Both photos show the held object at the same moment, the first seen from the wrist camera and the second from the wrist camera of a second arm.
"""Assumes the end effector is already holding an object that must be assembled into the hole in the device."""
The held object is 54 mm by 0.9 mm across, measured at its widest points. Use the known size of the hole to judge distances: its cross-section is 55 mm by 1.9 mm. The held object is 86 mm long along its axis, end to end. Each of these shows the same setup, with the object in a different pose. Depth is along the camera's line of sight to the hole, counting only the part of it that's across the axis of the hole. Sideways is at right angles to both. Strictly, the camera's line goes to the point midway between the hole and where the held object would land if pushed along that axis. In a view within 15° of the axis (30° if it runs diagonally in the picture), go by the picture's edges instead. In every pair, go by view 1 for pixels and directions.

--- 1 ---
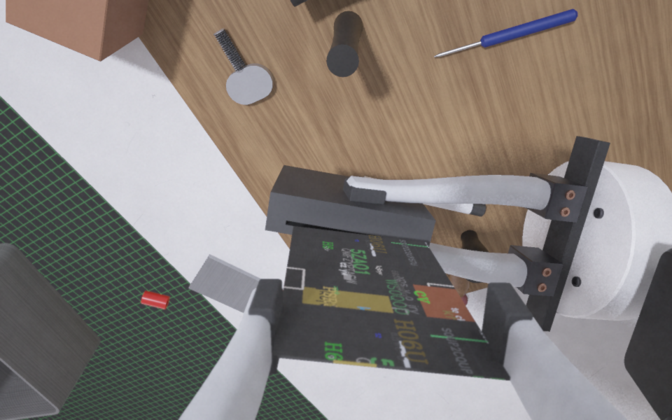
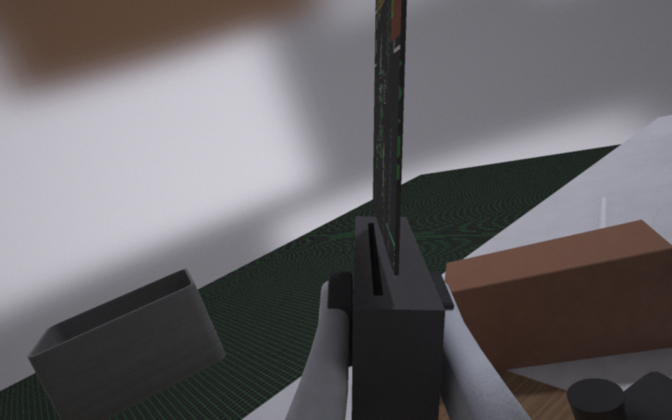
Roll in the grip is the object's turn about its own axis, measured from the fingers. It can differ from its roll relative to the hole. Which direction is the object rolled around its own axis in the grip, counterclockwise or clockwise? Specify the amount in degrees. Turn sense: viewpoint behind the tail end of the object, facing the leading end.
Clockwise, 7°
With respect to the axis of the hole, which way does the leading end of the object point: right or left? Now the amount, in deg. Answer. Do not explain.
Left, 1°
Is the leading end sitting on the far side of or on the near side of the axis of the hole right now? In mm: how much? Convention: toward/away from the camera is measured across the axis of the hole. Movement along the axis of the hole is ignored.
Near side, 0.8 mm
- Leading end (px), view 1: [360, 235]
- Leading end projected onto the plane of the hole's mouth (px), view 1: [359, 230]

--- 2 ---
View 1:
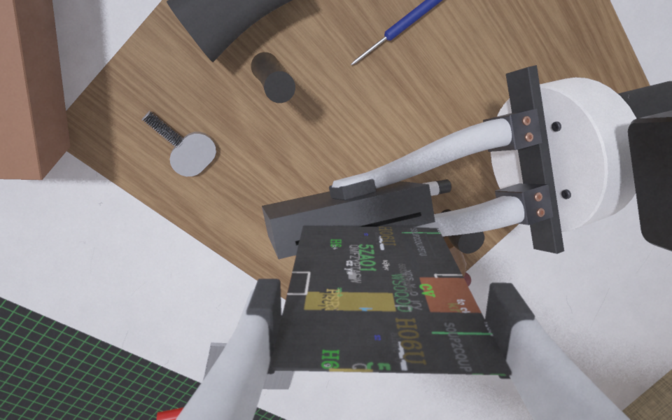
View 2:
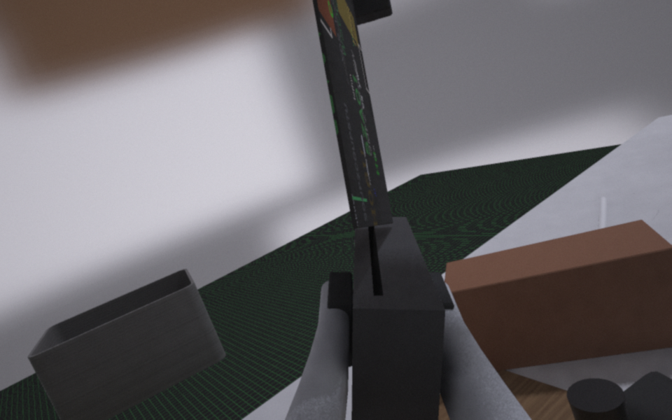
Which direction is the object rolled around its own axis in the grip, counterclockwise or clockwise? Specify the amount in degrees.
0°
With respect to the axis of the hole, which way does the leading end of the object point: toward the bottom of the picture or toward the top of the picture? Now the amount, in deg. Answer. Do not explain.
Up, 18°
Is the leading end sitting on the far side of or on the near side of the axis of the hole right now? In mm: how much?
Far side, 1.4 mm
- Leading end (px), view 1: [370, 227]
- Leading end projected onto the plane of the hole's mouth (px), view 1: [365, 225]

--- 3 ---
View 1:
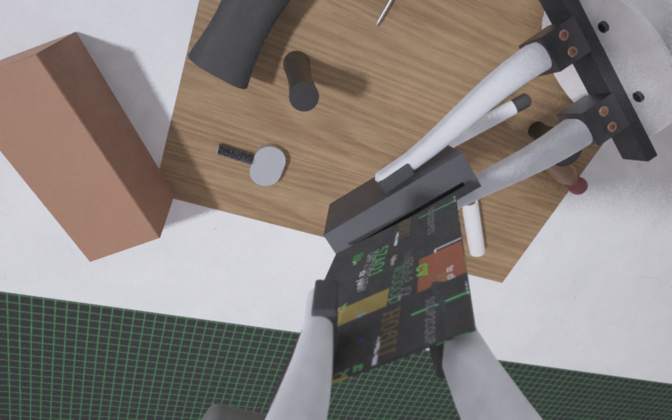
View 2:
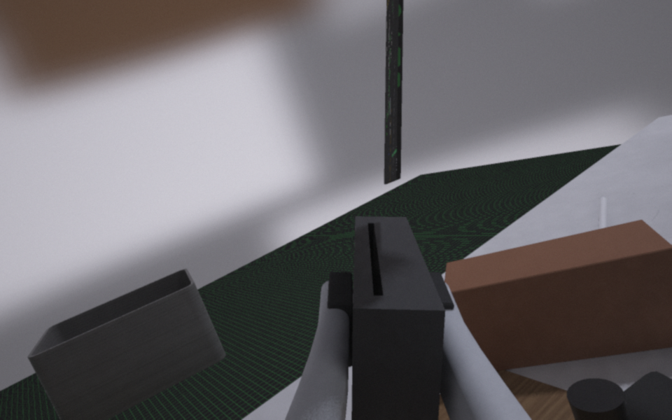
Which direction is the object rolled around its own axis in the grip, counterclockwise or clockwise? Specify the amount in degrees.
Counterclockwise, 32°
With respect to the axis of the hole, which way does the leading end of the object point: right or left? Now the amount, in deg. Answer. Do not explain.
Right, 11°
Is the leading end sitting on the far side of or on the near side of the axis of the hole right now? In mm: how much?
Near side, 2.9 mm
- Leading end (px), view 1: [393, 226]
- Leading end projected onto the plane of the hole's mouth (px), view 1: [389, 216]

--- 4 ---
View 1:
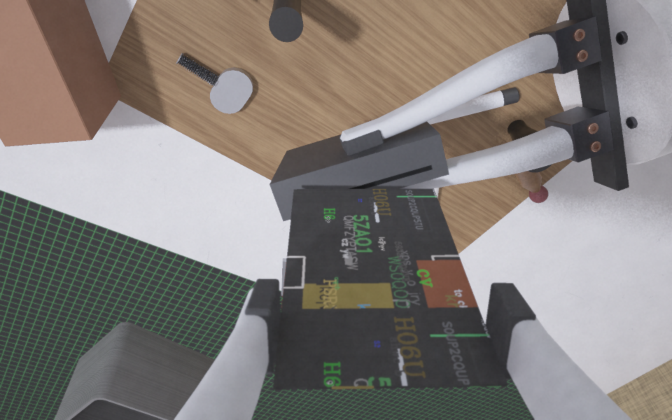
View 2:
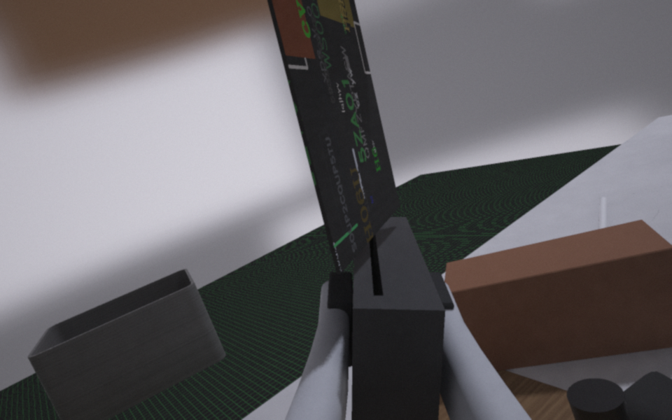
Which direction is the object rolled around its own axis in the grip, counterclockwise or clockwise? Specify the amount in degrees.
0°
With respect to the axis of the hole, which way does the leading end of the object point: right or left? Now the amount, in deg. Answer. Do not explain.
0°
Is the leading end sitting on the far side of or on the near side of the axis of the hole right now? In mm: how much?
Near side, 0.3 mm
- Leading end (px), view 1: [364, 189]
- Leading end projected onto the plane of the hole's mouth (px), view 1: [363, 186]
